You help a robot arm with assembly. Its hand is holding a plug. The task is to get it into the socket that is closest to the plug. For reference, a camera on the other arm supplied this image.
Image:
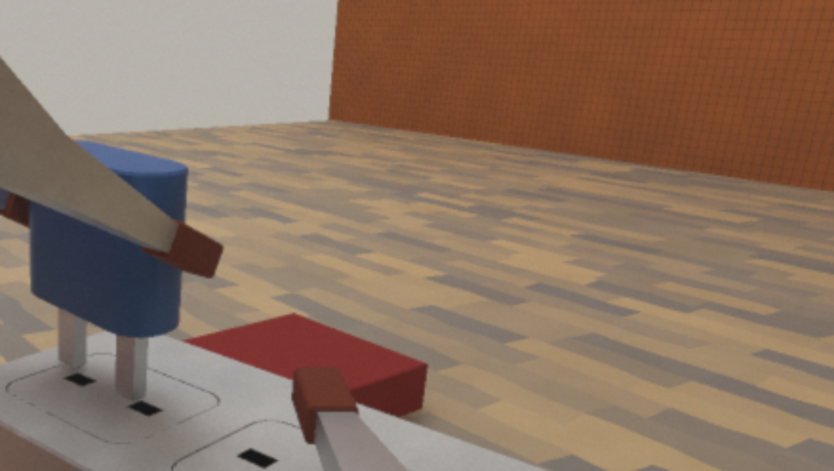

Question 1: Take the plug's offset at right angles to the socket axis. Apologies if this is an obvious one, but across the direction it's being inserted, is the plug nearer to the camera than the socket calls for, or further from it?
further
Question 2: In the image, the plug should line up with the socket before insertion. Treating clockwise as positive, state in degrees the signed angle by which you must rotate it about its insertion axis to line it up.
-3°
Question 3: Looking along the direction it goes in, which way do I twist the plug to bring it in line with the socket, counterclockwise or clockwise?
Twist it 3° counterclockwise.
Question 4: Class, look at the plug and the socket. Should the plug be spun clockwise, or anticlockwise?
anticlockwise
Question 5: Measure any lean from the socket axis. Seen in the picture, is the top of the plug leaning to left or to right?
right
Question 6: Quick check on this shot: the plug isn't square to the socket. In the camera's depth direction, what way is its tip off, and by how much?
Away from the camera, 2°
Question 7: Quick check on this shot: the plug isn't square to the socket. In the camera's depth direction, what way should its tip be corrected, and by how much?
Toward the camera, 2°
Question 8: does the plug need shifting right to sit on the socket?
yes
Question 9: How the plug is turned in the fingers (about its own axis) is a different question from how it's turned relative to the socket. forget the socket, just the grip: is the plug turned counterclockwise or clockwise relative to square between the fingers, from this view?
clockwise
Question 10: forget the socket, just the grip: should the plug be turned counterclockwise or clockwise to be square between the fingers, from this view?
counterclockwise
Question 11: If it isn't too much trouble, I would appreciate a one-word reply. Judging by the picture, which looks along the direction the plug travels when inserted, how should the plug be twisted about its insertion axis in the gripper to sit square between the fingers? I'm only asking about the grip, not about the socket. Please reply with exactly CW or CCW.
CCW
